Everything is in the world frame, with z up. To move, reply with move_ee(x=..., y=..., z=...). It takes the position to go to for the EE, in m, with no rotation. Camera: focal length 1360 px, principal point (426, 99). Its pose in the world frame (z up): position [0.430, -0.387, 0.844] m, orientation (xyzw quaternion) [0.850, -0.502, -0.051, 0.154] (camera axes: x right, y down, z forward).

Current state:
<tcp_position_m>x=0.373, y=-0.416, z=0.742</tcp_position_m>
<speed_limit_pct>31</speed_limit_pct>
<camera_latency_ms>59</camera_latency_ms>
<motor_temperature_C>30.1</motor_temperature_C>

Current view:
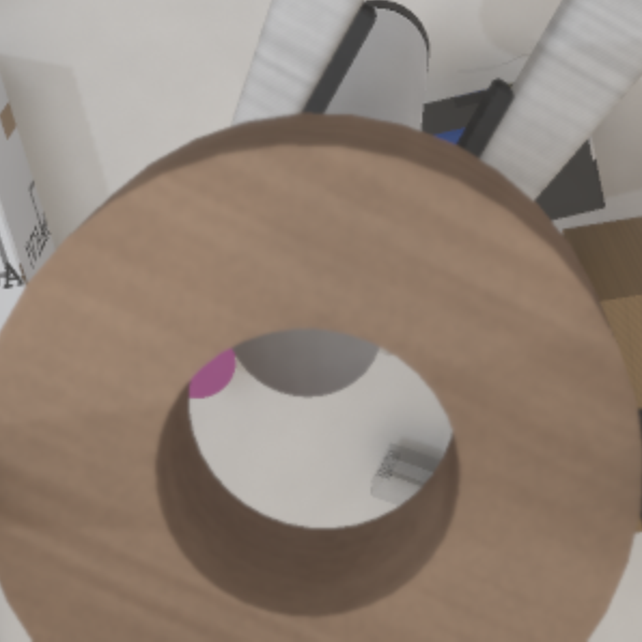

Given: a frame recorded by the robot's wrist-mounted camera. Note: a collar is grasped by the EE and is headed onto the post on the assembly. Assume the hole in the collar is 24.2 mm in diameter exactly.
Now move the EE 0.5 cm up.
move_ee(x=0.373, y=-0.416, z=0.747)
